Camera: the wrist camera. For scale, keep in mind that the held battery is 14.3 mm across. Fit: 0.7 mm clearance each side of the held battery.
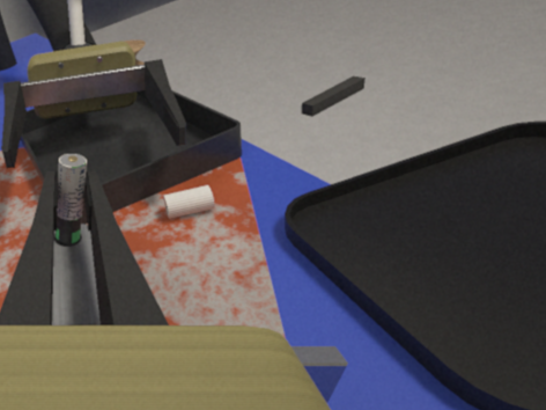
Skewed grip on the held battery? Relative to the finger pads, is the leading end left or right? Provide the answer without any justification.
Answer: Left
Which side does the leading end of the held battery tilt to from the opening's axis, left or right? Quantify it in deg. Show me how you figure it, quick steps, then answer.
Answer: Leading end at [67, 235]
50 mm back along its center line: [72, 159]
If it were straight, that would be at [64, 159]
The difference has a component of 8.1 px right
At about 1.96 px/mm, that's 8.1 / 1.96 = 4.1 mm
Its back end leans asin(4.1 / 50) = 5° that way, so its leading end points left
Final answer: Left, 5°
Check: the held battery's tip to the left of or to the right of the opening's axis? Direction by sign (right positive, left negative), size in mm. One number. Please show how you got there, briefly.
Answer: Leading end at [67, 235], opening at [67, 237]
Gap along the axis ≈ 2.2 mm
Pushed straight in, it lands at [67, 238]
Its miss has a component of 0.3 px right
Scale that way ≈ 1.71 px/mm
Offset = 0.3 / 1.71 = 0.2 mm
Final answer: 0.2
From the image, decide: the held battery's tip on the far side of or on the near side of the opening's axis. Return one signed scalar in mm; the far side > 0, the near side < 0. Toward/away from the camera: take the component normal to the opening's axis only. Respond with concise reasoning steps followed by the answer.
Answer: Leading end at [67, 235], opening at [67, 237]
Gap along the axis ≈ 2.2 mm
Pushed straight in, it lands at [67, 238]
Its miss has a component of 1.3 px to the near side
Scale that way ≈ 1.11 px/mm
Offset = 1.3 / 1.11 = 1.2 mm
Final answer: -1.2
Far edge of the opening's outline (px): [67, 228]
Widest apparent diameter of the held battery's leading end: 25 px
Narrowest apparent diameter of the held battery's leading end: 16 px
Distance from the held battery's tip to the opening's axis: 1.2 mm
